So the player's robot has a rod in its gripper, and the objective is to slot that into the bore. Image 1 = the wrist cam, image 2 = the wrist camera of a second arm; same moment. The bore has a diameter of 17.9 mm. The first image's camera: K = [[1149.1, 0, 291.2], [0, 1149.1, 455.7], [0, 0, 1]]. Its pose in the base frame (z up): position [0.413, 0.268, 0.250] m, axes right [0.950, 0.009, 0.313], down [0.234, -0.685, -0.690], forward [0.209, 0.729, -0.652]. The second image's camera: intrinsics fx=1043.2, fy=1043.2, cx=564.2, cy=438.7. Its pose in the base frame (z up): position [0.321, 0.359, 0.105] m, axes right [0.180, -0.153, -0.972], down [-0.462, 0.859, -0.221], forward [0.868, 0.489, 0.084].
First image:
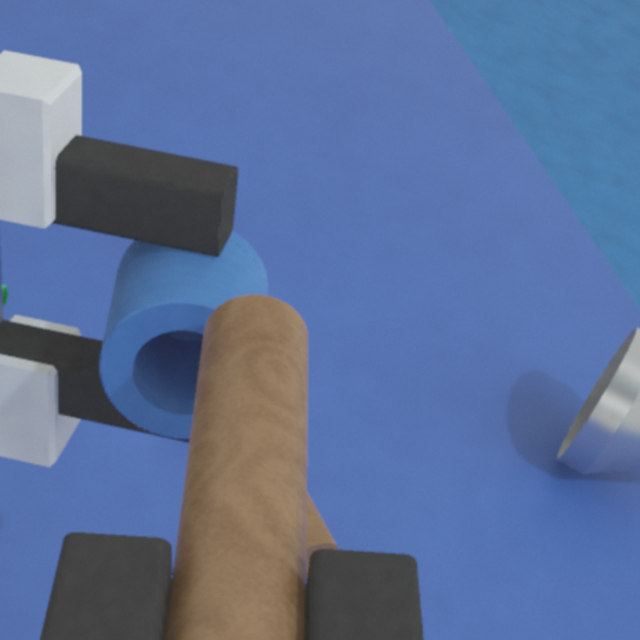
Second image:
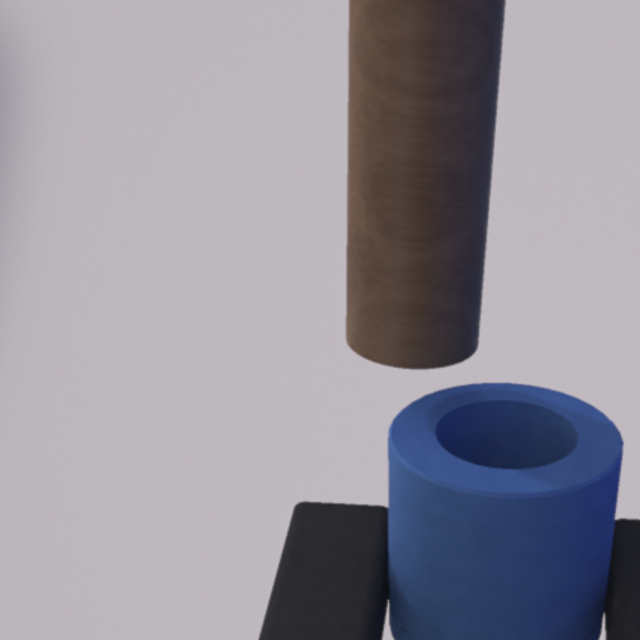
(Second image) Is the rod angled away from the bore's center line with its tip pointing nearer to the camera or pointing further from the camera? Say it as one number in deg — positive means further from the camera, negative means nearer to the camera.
1.8

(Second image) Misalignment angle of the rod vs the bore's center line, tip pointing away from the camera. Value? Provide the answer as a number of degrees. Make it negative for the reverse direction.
1.8

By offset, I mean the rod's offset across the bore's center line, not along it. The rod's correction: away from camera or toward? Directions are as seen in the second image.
Toward the camera.

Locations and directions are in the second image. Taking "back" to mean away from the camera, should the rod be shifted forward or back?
forward

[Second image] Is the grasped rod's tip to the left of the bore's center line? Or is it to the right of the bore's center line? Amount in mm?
left, 12.4 mm

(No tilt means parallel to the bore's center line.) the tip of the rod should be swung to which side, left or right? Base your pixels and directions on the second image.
right

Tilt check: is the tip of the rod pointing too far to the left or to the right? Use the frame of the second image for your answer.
left
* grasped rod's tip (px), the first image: [256, 338]
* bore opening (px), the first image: [184, 373]
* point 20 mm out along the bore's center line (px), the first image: [176, 445]
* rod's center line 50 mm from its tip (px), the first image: [240, 560]
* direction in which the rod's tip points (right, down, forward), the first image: [0.02, -0.65, 0.76]
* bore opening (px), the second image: [507, 432]
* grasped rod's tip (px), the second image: [412, 339]
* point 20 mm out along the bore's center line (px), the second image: [515, 281]
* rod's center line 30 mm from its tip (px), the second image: [423, 106]
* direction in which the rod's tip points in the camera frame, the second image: [-0.11, 0.86, 0.50]
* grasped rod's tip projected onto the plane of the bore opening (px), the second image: [412, 386]
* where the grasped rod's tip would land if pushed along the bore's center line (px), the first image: [256, 316]
